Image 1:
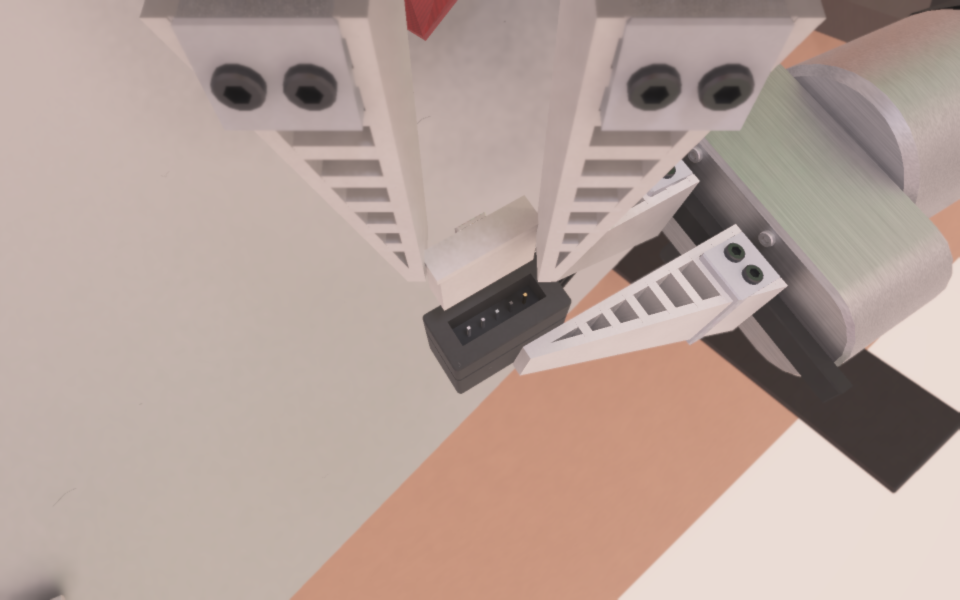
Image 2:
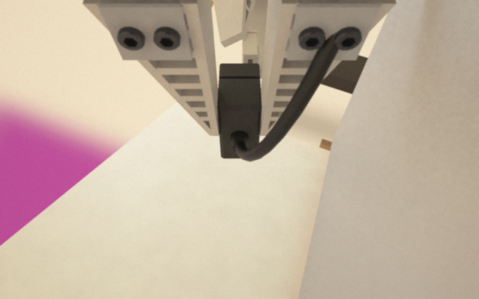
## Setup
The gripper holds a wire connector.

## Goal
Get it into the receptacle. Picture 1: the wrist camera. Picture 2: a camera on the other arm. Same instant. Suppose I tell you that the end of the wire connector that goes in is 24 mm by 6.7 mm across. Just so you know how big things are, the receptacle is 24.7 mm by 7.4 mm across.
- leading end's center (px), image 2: [249, 75]
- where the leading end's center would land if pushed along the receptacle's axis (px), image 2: [250, 95]
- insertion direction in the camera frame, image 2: [0.00, 0.79, -0.61]
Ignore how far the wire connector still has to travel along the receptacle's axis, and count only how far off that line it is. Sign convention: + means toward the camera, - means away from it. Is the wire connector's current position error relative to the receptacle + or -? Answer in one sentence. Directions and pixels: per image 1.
The error is -.
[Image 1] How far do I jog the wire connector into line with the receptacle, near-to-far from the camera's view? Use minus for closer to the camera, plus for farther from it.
-3.4 mm
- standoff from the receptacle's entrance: 14.2 mm
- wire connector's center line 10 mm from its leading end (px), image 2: [249, 62]
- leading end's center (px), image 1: [481, 273]
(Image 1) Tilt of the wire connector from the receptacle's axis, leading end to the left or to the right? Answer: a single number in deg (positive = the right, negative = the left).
0
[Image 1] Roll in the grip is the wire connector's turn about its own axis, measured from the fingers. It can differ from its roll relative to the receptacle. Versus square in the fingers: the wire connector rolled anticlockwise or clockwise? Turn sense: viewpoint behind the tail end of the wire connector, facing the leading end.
anticlockwise
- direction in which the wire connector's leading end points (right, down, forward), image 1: [0.00, 0.35, 0.94]
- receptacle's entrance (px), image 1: [497, 309]
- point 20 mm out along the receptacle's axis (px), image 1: [499, 278]
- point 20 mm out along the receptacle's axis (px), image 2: [239, 65]
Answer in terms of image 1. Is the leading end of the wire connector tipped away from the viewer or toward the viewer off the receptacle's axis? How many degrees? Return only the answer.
0°
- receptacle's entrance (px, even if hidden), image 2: [239, 92]
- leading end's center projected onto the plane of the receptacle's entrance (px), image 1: [481, 295]
